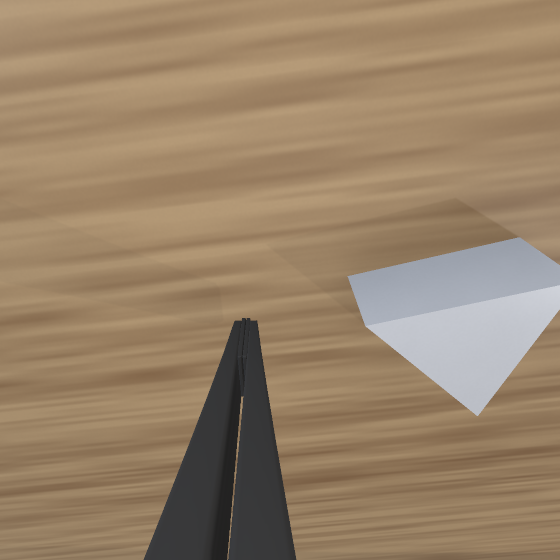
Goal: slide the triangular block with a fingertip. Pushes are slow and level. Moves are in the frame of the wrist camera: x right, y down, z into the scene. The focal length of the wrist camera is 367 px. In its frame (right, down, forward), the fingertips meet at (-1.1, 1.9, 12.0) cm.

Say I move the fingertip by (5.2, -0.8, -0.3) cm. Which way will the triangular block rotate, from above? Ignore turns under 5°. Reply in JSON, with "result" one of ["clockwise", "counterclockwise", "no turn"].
{"result": "clockwise"}

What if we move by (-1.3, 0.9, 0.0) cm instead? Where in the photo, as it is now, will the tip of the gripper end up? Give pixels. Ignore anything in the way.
(207, 364)
